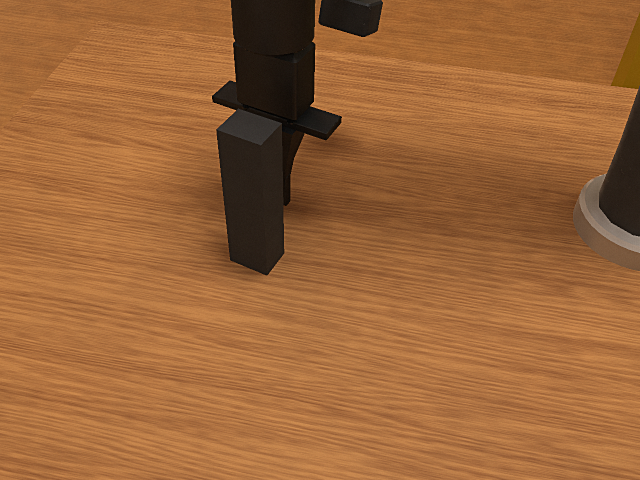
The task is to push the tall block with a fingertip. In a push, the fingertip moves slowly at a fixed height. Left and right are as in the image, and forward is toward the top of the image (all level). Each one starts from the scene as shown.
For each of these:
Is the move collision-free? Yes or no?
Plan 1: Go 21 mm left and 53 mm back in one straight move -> No
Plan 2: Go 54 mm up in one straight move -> Yes
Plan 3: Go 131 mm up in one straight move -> Yes
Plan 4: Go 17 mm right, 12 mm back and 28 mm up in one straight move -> Yes
